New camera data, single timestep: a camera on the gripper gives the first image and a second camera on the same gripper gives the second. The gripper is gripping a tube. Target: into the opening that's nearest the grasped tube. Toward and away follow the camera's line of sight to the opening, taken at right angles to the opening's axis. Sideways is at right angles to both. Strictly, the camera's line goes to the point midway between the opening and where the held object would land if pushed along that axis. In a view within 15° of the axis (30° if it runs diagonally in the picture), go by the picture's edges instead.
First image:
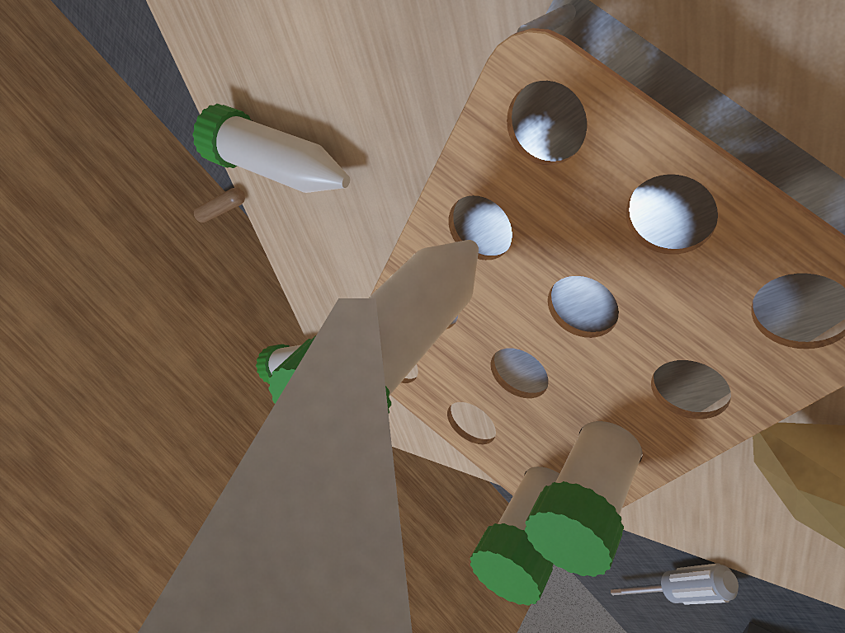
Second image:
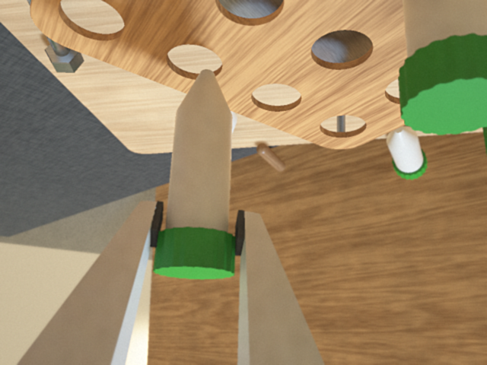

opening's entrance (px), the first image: (479, 228)
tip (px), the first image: (471, 247)
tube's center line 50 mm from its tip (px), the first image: (390, 332)
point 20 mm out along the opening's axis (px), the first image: (451, 255)
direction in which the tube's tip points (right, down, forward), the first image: [0.52, -0.57, 0.64]
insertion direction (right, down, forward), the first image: [0.51, -0.53, 0.68]
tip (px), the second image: (207, 73)
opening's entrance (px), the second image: (194, 63)
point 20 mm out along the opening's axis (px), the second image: (188, 103)
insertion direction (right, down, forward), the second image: [0.07, -0.93, 0.36]
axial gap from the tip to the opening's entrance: 3 mm
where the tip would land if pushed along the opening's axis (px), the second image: (208, 66)
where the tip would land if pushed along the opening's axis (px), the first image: (475, 242)
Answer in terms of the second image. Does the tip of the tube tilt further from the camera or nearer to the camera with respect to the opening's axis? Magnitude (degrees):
0 degrees
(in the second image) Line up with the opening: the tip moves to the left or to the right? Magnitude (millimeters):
left, 6 mm
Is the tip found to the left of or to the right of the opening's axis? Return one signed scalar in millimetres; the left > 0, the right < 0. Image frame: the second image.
-6
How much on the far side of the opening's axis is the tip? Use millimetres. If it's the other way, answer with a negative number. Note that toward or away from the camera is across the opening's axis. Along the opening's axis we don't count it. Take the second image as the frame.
1
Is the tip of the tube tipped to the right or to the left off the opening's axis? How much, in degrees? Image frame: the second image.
left, 3 degrees
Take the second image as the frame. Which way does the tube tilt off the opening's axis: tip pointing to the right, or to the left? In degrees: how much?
left, 3 degrees
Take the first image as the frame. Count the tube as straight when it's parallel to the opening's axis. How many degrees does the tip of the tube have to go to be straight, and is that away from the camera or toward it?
3°, away from the camera
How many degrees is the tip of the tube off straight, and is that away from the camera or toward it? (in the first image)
3°, toward the camera
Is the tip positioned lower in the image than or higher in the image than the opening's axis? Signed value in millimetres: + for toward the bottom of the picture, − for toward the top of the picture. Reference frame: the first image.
3
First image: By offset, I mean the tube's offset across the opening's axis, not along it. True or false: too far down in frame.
True
